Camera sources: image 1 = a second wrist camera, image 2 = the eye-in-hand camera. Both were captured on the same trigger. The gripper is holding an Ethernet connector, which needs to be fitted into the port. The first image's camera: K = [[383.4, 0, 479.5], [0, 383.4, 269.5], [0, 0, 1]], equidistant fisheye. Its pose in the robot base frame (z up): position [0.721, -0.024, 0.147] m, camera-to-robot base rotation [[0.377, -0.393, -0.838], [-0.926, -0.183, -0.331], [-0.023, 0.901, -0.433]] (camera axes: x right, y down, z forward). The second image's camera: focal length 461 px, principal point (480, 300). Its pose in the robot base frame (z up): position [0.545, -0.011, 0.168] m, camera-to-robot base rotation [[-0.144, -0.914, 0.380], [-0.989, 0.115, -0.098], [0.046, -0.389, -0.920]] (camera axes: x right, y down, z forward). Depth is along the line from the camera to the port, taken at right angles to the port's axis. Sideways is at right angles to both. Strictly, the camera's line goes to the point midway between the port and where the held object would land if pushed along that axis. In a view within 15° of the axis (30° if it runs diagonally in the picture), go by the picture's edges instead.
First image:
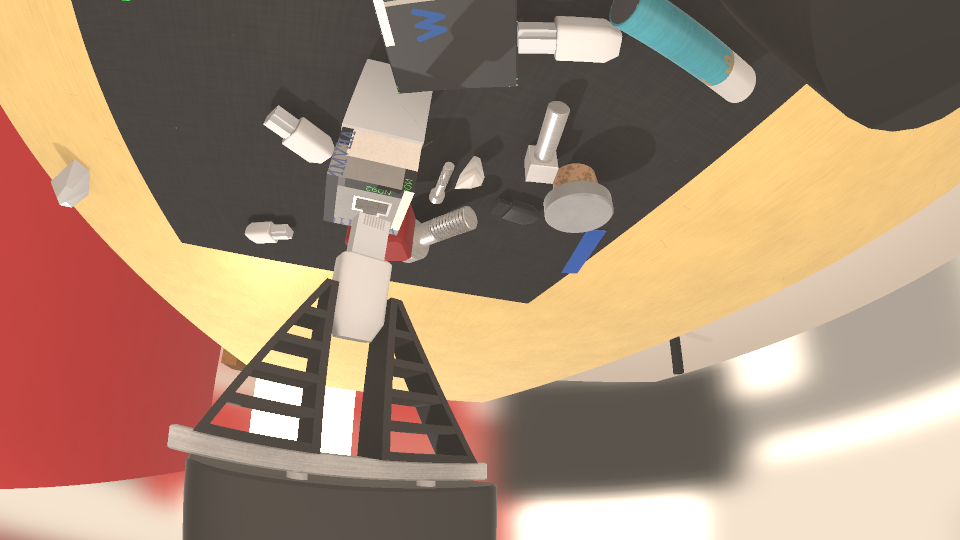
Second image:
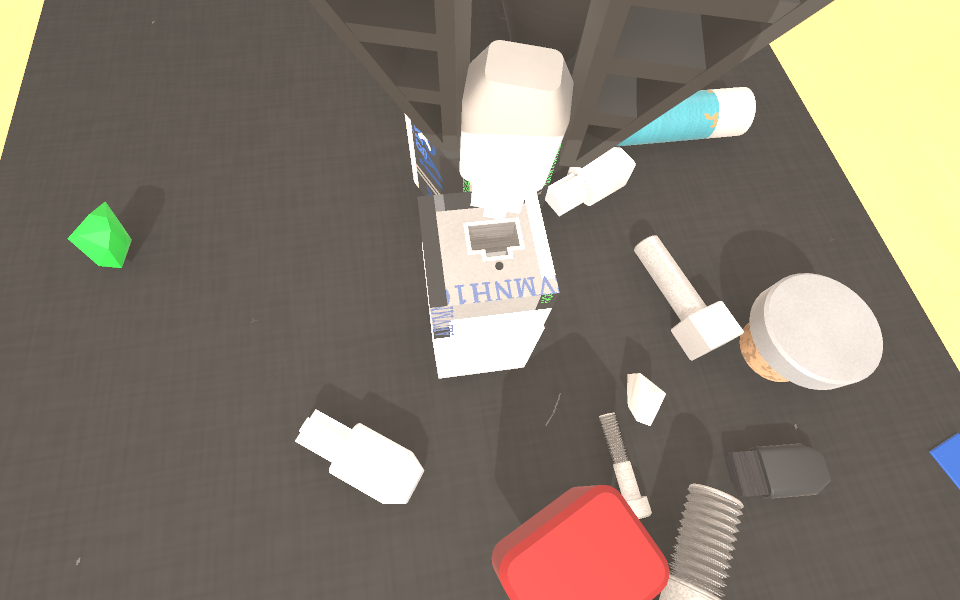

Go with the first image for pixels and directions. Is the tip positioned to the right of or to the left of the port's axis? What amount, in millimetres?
1.1 mm right
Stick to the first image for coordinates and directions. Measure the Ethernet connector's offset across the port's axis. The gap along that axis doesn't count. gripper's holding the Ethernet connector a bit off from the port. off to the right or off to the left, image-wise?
to the right
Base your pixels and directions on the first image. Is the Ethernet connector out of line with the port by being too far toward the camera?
Yes
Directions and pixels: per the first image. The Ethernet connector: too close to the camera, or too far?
Too close
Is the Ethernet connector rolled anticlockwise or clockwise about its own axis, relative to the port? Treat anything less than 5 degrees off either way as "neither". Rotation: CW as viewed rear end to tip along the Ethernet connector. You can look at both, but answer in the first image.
Clockwise
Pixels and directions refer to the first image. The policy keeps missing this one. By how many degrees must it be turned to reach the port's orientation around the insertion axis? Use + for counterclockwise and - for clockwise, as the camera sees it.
16°
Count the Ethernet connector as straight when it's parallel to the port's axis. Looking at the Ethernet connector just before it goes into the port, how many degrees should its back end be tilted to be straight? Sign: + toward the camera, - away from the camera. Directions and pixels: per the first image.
+8°
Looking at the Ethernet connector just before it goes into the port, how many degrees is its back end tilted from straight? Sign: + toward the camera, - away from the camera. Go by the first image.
-8°
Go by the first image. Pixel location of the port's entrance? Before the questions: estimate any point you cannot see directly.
(371, 206)
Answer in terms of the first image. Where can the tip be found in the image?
(371, 219)
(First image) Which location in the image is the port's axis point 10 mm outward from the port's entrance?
(366, 229)
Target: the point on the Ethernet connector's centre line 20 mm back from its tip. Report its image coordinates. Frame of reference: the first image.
(361, 274)
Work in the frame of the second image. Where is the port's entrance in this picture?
(493, 235)
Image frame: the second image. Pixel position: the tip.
(496, 197)
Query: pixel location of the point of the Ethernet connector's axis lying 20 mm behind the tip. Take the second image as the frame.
(507, 148)
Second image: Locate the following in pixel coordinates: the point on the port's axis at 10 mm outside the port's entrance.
(497, 213)
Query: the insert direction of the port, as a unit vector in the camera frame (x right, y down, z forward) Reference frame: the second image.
[-0.05, 0.39, 0.92]
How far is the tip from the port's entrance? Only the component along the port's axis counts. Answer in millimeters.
8.7 mm
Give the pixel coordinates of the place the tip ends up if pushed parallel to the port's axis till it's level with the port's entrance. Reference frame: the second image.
(494, 217)
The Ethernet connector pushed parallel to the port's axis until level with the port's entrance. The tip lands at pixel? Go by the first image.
(375, 199)
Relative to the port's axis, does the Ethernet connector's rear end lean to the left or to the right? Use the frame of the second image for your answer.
Right
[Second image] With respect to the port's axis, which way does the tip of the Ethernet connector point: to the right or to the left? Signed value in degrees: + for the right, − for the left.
-2
